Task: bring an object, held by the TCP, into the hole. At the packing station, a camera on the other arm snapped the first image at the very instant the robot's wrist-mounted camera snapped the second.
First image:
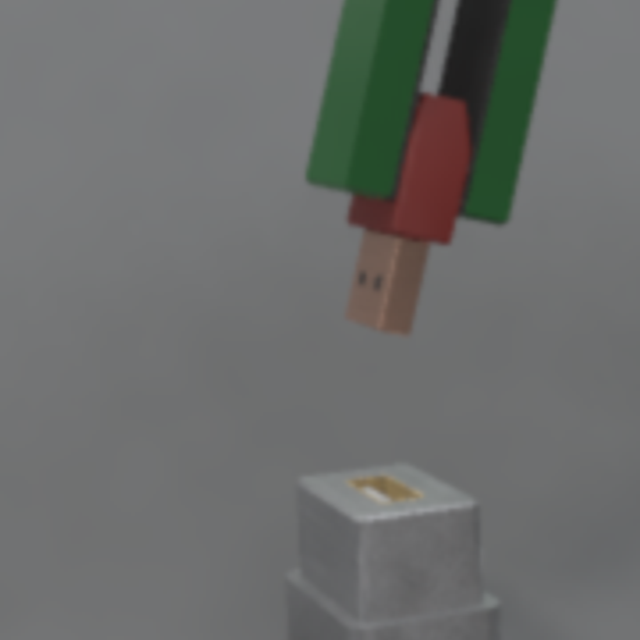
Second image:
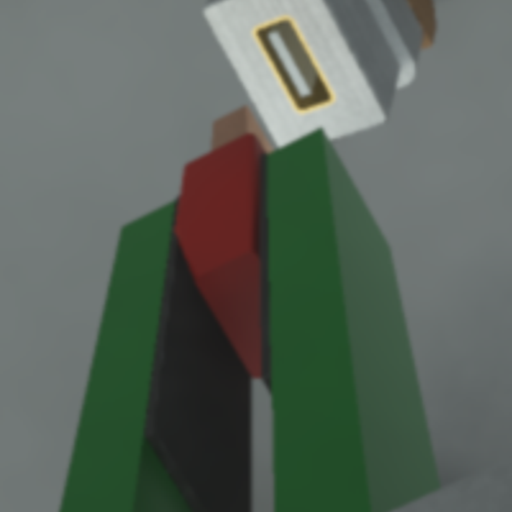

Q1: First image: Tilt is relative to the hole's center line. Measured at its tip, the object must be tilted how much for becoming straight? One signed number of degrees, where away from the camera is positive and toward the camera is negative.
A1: +5.8°
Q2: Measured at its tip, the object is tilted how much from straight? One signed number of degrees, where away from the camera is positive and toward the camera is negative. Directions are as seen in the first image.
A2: -5.8°
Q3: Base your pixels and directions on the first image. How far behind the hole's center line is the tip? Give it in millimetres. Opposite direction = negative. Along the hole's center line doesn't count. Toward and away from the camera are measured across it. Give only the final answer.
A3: 0.1
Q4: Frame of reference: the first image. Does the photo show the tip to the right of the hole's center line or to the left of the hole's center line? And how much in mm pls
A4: 0.0 mm
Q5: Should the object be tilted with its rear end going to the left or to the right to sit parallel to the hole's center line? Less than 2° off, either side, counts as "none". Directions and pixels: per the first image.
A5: Left
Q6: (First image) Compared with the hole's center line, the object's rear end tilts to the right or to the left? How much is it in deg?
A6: Right, 15.0°
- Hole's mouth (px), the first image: (384, 488)
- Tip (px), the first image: (376, 327)
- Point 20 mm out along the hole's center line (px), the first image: (376, 334)
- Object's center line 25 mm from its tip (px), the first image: (418, 135)
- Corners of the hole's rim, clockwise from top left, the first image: (347, 481), (384, 476), (422, 497), (383, 502)
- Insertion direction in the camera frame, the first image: [0.05, 0.99, 0.09]
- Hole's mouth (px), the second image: (294, 65)
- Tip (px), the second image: (254, 155)
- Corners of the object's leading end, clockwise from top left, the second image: (211, 121), (246, 103), (296, 190), (262, 207)
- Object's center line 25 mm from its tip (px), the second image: (254, 283)
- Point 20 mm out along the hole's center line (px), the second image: (256, 151)
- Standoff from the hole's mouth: 20.8 mm
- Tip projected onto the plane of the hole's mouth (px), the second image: (294, 64)
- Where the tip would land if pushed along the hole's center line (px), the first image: (384, 488)
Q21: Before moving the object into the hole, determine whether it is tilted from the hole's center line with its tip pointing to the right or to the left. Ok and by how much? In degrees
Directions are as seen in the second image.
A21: Left, 10.6°
